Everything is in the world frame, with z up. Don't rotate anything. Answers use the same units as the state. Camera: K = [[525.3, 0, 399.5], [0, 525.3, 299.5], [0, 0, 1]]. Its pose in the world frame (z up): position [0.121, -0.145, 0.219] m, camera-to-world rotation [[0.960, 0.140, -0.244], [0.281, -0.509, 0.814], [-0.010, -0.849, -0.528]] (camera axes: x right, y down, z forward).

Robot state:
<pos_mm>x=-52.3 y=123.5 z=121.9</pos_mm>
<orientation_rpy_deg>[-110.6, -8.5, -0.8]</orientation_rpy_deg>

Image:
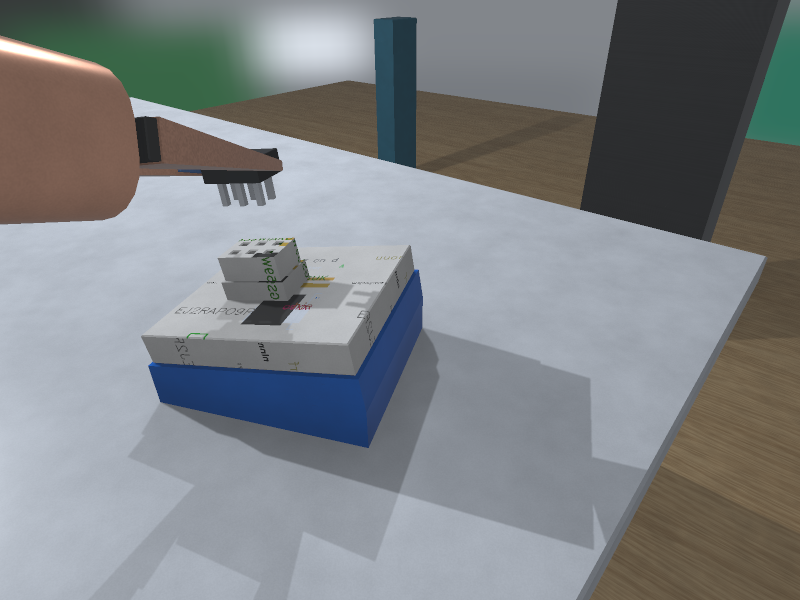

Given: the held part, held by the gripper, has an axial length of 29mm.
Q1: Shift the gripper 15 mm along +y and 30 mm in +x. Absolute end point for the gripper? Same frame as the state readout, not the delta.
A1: x=-22.3 y=138.5 z=121.9
